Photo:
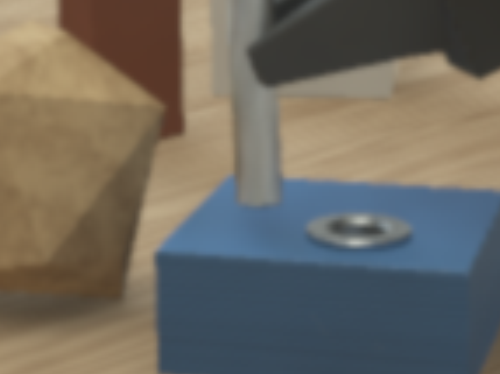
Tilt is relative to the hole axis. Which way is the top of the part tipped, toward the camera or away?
away
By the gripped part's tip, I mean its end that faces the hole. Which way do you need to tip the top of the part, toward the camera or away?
toward
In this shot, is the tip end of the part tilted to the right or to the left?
It's tilted to the right.
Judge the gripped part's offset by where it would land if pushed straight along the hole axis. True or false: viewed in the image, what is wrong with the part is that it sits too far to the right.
False
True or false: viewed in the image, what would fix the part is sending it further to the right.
True
